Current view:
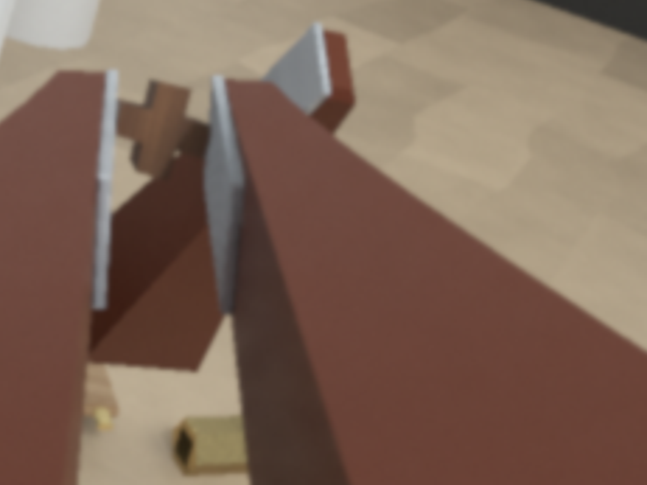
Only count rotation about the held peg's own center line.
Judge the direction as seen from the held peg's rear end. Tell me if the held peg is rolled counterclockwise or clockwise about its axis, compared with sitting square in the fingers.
clockwise

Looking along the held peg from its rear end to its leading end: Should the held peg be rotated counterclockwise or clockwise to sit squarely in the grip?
counterclockwise

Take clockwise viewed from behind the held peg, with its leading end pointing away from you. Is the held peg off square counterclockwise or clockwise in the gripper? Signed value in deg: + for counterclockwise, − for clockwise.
-11
